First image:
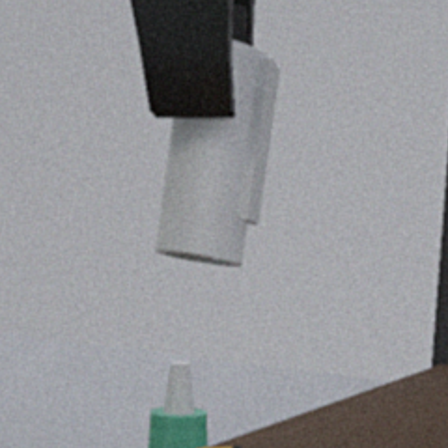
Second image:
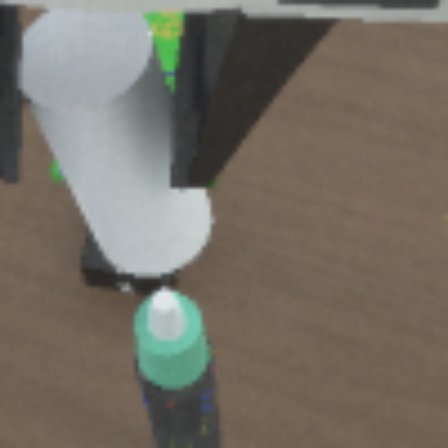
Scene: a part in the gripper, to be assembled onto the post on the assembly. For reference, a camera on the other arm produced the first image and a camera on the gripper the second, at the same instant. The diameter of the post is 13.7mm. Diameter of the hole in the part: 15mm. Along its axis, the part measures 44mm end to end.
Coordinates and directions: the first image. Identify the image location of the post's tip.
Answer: (180, 362)
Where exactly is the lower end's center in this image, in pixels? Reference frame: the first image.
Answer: (198, 259)
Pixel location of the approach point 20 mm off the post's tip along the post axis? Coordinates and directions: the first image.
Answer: (182, 271)
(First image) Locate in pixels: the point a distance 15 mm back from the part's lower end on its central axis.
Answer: (208, 189)
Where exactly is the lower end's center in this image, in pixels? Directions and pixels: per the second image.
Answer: (154, 225)
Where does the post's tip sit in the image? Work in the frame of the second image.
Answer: (163, 300)
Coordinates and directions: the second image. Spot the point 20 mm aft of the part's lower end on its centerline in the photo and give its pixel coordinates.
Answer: (125, 156)
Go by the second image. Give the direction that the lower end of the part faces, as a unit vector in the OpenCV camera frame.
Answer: [0.26, 0.45, 0.85]
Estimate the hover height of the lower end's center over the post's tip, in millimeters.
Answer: 23
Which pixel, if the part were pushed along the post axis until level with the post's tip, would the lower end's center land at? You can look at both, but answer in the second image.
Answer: (164, 283)
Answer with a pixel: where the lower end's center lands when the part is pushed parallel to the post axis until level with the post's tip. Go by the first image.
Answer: (195, 364)
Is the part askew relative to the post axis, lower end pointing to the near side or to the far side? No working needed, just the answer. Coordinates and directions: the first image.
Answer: Near side
